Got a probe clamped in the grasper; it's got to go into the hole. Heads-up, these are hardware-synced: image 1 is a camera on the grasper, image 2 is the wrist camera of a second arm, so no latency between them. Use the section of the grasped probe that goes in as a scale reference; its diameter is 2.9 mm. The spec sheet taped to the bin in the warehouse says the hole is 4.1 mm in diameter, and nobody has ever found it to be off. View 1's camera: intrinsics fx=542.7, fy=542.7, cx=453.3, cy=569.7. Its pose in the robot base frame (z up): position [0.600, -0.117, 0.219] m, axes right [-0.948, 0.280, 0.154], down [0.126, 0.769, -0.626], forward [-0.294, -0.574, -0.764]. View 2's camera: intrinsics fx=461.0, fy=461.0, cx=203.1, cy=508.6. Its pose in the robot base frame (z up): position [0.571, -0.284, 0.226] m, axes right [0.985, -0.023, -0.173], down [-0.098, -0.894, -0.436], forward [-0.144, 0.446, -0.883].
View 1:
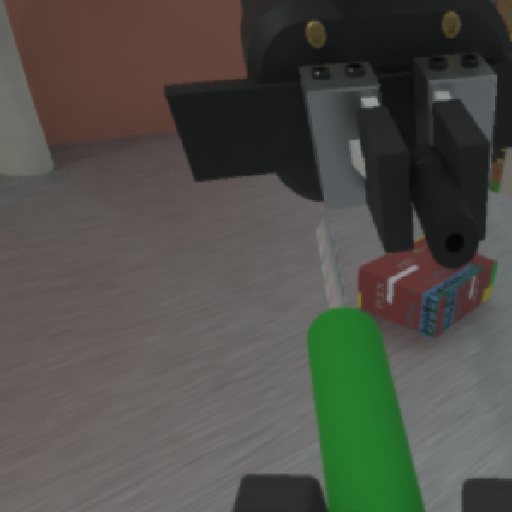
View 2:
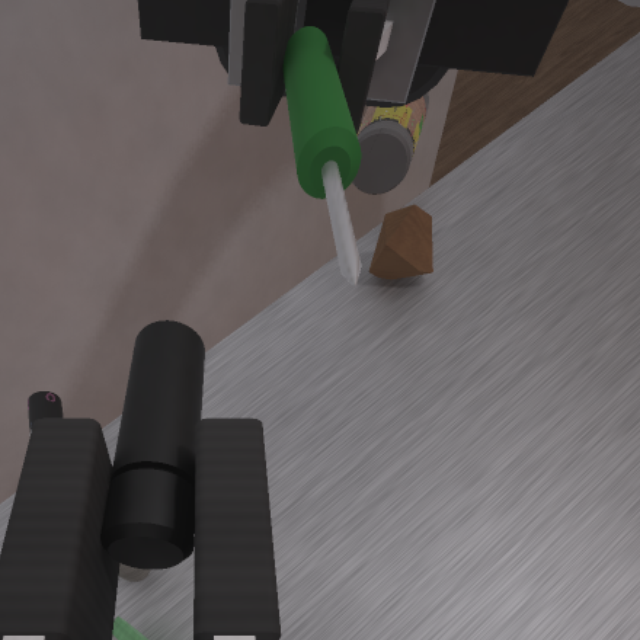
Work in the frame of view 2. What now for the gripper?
Move the probe 26.5 mm left and 5.1 mm to the far side. Then guide it straight in.
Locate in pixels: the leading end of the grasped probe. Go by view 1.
[322, 220]
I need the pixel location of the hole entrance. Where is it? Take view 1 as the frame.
[454, 243]
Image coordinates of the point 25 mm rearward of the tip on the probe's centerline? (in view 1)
[337, 300]
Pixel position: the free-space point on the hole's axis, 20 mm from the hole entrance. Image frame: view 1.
[478, 299]
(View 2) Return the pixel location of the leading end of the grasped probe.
[354, 285]
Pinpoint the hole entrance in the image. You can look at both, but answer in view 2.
[169, 351]
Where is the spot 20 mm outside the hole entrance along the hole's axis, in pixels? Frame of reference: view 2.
[179, 272]
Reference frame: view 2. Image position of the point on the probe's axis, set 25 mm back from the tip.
[335, 195]
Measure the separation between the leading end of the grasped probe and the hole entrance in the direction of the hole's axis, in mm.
4.0
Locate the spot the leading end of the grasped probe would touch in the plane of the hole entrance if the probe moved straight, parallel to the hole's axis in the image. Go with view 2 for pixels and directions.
[358, 304]
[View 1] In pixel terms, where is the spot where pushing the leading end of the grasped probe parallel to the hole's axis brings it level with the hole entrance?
[320, 210]
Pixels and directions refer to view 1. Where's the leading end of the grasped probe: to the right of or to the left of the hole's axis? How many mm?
23.0 mm left
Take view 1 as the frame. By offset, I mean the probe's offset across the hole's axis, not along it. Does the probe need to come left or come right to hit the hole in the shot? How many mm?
Right, 23.0 mm
